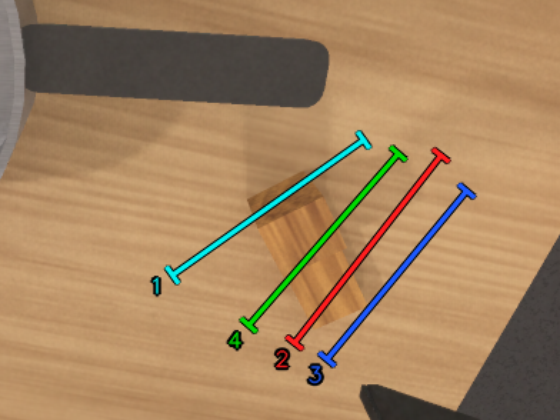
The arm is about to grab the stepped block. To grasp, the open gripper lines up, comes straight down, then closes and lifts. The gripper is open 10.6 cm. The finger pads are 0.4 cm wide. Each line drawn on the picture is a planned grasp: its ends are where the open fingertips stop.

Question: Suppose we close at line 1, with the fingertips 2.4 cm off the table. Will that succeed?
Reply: Yes.
